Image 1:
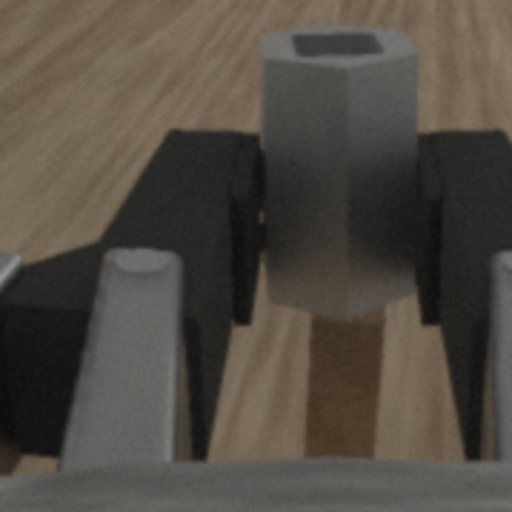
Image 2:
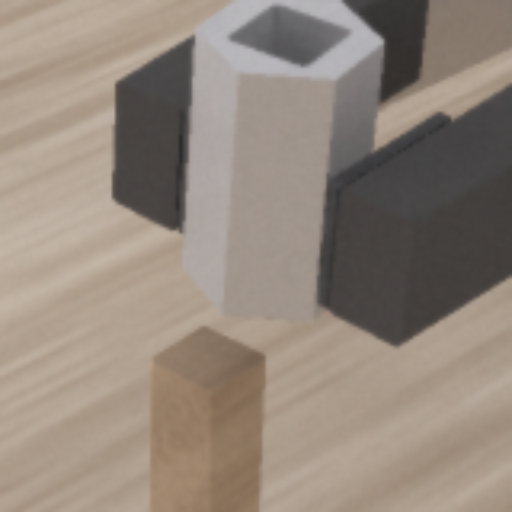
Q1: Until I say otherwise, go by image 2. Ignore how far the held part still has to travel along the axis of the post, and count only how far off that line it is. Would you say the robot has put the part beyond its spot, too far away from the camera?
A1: Yes
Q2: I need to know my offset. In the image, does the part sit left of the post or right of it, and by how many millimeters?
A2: Right of it, 7 mm
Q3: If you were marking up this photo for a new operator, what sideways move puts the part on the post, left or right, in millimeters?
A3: Left, 7 mm
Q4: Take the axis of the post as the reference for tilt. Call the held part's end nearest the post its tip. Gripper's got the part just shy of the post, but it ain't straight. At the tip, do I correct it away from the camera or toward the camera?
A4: Toward
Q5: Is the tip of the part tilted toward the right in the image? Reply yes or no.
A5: no
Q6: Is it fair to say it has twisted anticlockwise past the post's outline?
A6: Yes
